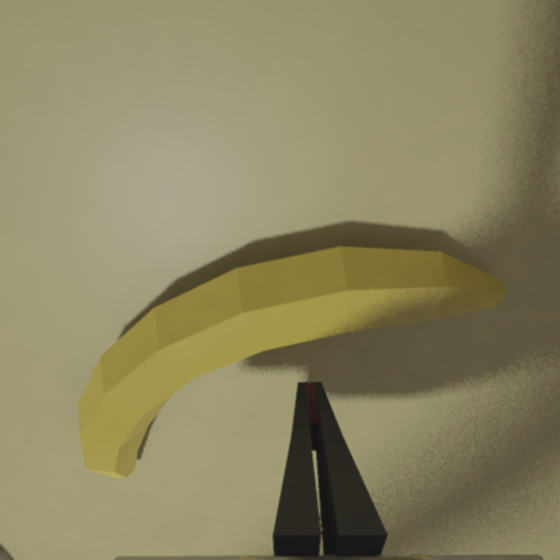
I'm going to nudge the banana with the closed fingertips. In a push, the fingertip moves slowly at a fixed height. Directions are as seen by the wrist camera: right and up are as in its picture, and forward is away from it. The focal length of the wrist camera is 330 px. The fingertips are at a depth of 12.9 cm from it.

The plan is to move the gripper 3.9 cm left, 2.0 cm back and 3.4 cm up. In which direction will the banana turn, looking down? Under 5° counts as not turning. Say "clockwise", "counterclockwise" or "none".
counterclockwise

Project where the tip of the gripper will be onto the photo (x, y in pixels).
(196, 314)

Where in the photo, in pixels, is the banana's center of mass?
(210, 356)
